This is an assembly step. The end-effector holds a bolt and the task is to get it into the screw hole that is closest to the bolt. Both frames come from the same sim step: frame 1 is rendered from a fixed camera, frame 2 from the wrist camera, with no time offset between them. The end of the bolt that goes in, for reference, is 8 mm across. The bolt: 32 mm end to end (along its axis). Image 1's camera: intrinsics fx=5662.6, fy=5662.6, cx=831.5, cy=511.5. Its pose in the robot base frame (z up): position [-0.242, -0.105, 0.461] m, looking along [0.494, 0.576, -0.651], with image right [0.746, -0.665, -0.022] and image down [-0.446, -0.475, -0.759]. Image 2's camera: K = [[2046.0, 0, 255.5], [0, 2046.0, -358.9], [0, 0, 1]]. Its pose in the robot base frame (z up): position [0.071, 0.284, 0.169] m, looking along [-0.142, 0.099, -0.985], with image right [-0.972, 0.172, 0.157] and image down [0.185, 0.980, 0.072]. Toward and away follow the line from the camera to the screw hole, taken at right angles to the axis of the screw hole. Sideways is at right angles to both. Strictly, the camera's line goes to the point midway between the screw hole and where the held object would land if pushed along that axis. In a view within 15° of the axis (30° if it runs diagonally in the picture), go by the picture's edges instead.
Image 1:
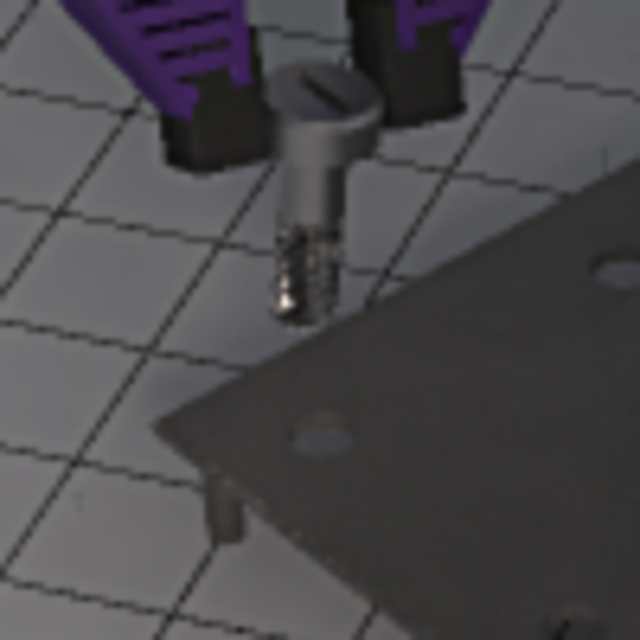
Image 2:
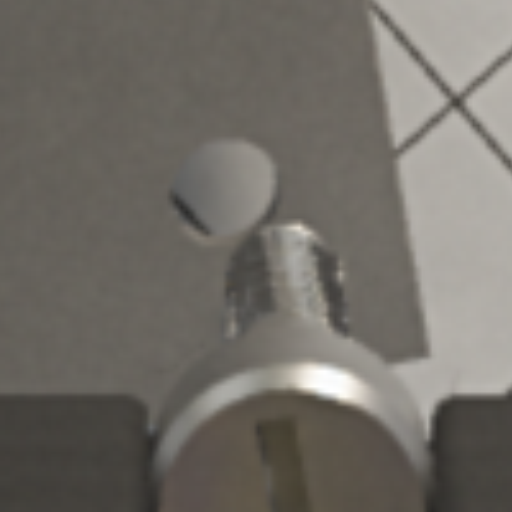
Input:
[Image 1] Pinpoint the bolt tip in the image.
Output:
[304, 314]

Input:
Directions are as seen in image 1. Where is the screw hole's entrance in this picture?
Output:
[321, 434]

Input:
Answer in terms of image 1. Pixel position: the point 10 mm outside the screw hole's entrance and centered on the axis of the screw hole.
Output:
[314, 371]

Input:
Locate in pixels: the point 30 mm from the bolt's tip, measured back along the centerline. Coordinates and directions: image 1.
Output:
[319, 103]

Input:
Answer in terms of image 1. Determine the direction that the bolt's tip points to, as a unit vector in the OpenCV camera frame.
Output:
[-0.11, 0.80, 0.58]

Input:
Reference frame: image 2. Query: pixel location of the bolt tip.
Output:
[283, 279]

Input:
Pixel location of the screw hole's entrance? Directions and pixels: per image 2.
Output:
[226, 193]

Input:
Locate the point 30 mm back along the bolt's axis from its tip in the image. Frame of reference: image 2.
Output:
[291, 501]

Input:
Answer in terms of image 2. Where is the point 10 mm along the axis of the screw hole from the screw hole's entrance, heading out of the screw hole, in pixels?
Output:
[246, 240]

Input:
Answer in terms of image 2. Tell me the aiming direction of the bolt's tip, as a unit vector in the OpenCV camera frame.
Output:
[0.00, -0.07, 1.00]

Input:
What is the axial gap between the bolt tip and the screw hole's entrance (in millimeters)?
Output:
19.9 mm

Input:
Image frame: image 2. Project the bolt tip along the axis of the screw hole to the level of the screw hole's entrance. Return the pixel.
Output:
[239, 180]

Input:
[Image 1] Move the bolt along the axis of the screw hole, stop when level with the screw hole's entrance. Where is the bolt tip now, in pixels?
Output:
[317, 441]

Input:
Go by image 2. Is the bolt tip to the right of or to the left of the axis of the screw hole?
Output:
right

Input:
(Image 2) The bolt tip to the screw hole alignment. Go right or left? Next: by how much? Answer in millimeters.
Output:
left, 1.3 mm

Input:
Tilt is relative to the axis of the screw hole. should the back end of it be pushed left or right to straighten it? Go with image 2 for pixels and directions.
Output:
right

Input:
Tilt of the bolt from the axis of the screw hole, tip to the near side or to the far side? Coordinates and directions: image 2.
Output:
far side

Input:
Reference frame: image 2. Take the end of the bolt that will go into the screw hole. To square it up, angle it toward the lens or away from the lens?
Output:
Toward the lens
